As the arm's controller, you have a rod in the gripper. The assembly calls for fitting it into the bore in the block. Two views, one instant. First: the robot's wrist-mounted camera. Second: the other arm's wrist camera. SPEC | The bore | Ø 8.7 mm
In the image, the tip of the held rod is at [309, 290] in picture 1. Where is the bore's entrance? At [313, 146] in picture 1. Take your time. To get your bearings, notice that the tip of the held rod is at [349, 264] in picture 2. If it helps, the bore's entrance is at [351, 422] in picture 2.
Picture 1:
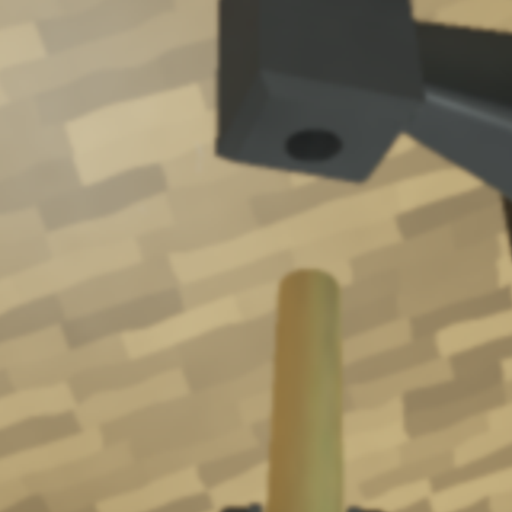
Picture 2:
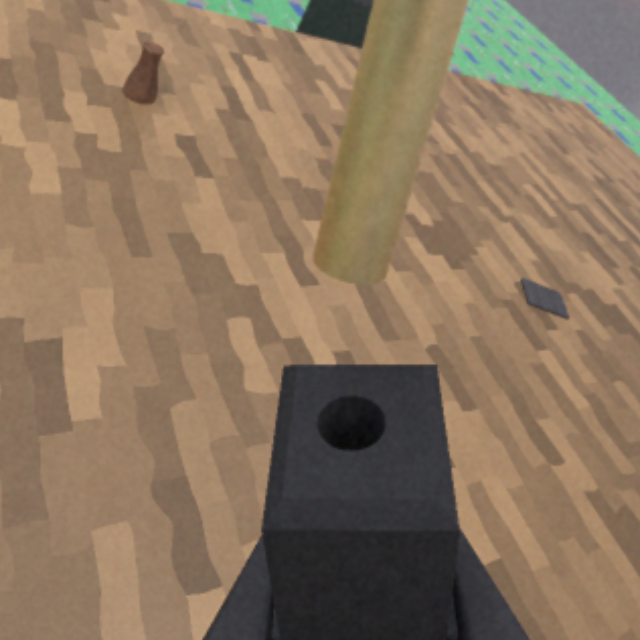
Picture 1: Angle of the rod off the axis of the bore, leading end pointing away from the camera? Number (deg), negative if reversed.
16.9

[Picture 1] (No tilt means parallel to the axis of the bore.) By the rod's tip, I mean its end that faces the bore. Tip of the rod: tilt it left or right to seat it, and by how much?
Left by 2.7°

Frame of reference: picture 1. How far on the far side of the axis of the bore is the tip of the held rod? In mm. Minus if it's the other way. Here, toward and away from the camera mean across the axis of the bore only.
-1

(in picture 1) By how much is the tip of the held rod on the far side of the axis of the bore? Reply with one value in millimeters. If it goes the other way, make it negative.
-1

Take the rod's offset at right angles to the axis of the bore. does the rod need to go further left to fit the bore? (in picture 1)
no

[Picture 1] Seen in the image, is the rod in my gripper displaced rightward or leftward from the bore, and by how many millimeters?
Leftward, 2 mm

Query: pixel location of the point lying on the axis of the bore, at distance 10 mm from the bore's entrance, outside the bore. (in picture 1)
[316, 204]

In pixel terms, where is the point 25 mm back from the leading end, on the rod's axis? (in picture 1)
[306, 459]

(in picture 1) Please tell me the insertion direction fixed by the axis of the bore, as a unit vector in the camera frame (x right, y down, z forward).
[-0.03, -0.76, 0.65]

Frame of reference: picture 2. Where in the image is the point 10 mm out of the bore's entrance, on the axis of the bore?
[349, 365]

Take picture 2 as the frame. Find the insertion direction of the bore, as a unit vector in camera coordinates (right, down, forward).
[0.03, 0.84, 0.55]

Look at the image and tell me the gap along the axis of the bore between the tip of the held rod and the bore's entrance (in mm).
24 mm

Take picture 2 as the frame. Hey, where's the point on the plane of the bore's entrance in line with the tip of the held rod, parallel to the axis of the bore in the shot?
[354, 411]

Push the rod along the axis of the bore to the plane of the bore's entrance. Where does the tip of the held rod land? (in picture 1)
[302, 142]
